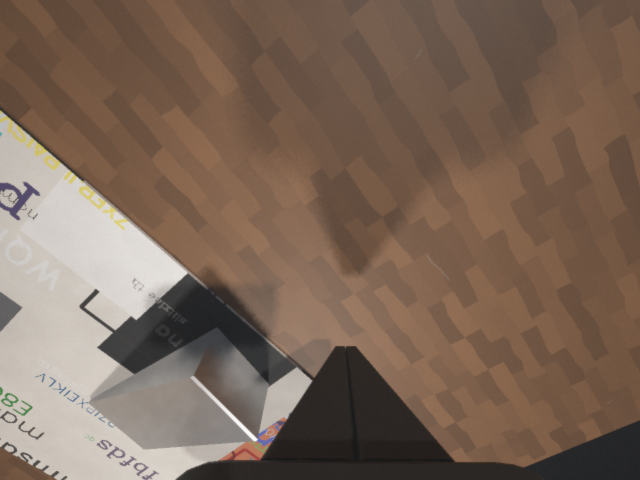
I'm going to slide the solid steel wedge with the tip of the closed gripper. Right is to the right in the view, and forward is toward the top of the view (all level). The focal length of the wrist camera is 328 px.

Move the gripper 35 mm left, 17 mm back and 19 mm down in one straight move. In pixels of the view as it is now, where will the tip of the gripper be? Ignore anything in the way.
[280, 356]

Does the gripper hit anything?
No
